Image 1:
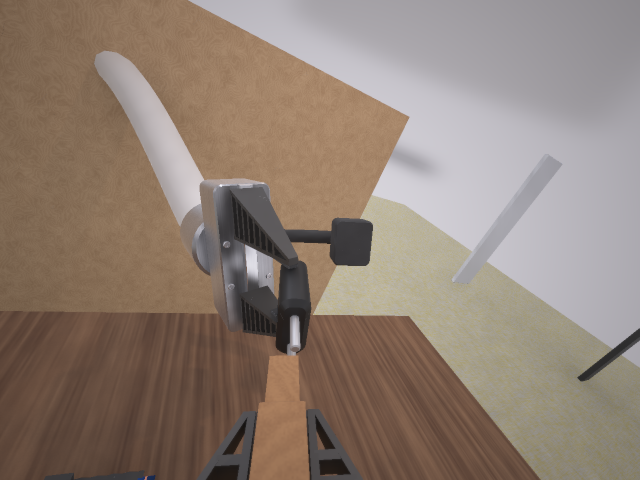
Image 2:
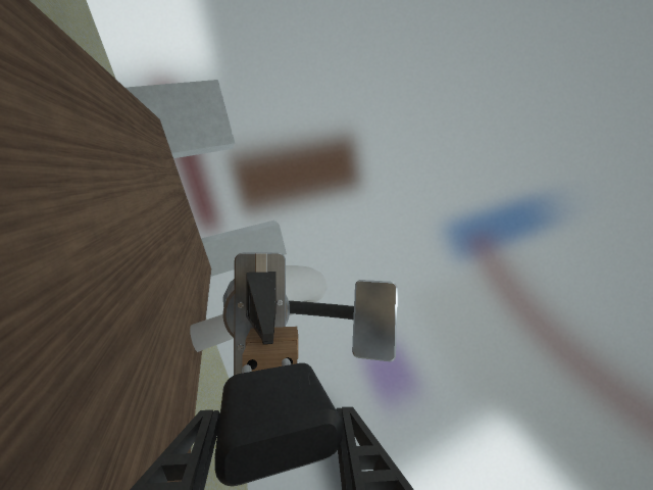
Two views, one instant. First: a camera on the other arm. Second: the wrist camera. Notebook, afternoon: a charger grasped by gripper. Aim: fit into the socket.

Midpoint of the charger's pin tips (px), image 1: (293, 364)
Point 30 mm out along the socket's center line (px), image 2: (265, 394)
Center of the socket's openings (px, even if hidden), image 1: (282, 386)

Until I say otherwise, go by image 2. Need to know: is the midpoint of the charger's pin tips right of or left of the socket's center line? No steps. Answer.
Left

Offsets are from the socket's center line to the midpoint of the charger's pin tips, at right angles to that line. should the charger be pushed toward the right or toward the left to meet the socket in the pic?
toward the right
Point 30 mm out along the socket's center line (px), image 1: (284, 334)

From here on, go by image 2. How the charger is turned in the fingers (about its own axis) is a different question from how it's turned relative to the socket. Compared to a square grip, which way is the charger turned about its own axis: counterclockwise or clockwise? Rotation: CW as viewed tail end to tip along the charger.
Counterclockwise
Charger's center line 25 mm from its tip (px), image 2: (272, 392)
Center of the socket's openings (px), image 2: (270, 363)

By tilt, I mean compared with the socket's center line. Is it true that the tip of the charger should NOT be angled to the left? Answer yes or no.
yes

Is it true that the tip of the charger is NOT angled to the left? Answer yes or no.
no

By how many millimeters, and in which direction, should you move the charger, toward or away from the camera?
4.0 mm away from the camera

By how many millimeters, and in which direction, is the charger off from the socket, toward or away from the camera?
4.0 mm toward the camera
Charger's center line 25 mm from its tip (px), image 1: (292, 320)
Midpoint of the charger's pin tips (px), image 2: (266, 365)
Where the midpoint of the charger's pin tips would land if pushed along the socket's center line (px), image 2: (268, 355)
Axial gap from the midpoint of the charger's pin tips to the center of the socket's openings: 11.8 mm

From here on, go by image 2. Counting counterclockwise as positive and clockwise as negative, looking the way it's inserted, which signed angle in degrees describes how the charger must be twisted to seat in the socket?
-2°

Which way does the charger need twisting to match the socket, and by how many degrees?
Clockwise, 2°
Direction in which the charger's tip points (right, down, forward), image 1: [0.10, 0.47, -0.88]
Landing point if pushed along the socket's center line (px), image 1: (293, 388)

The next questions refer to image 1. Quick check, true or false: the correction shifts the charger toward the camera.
True

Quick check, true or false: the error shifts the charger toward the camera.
False
